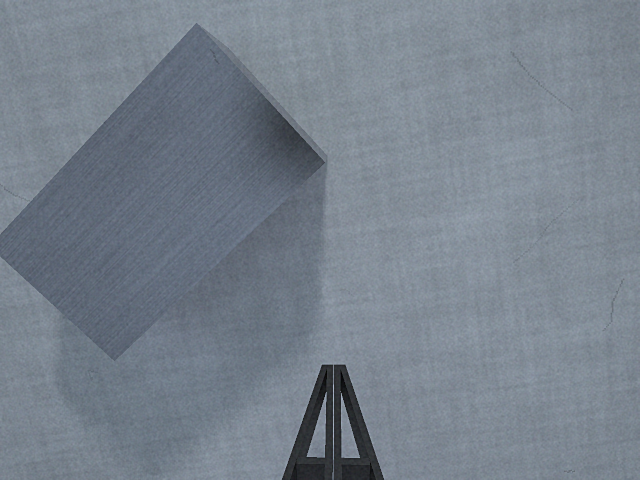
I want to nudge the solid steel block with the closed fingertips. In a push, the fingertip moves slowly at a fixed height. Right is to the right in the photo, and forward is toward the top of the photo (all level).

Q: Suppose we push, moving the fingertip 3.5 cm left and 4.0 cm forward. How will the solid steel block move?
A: It slides along with almost no turn.
